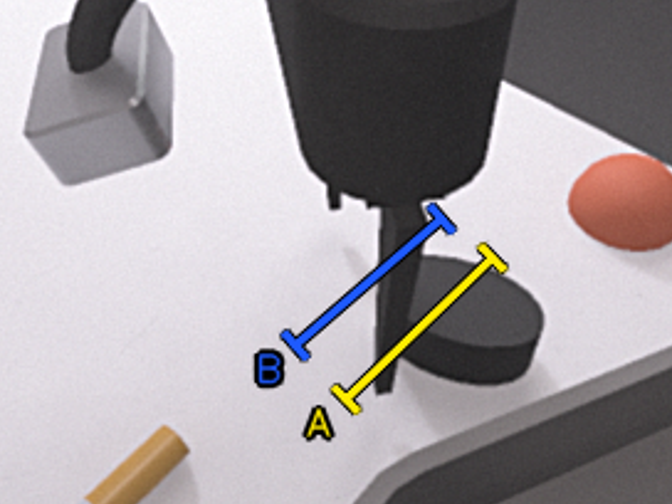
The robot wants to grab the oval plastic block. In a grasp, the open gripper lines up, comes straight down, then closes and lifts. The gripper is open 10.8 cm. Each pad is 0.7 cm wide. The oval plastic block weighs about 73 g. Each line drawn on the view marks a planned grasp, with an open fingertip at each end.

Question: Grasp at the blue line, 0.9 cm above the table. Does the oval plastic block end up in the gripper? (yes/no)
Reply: no
